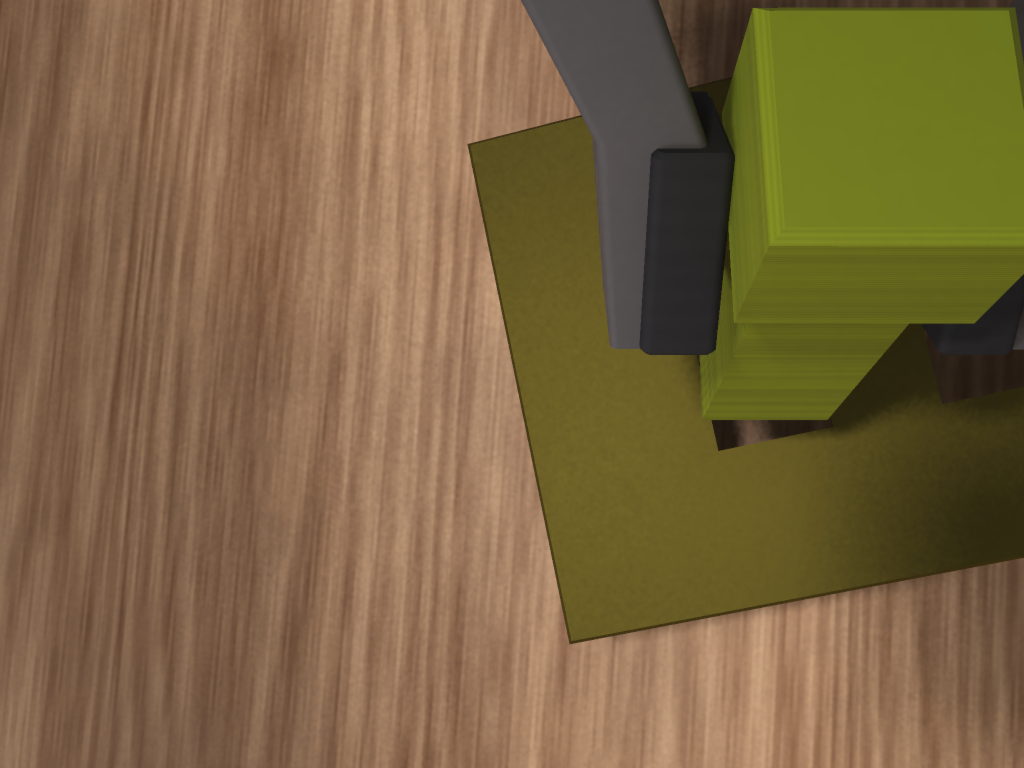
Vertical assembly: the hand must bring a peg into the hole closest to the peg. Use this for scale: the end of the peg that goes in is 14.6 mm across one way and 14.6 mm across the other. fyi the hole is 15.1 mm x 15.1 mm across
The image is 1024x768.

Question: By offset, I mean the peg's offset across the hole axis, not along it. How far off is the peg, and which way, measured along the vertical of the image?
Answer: 1 mm toward the top
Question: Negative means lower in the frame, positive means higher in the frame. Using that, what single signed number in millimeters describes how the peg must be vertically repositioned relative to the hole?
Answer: -1 mm
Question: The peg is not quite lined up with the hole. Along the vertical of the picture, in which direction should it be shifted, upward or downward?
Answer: Downward
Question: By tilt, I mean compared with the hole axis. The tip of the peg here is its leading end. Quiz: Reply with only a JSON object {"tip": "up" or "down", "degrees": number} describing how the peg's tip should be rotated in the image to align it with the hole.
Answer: {"tip": "up", "degrees": 12}
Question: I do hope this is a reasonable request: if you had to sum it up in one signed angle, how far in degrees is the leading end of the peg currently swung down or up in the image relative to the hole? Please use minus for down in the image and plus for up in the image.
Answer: -12°
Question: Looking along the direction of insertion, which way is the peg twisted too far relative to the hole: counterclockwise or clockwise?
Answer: clockwise
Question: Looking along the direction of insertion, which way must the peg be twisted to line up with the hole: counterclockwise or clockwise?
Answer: counterclockwise
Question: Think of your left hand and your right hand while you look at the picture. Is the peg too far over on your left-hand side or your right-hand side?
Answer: It's too far over on the left-hand side.
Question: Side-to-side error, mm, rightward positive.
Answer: -1 mm
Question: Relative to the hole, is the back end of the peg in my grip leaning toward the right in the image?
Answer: Yes
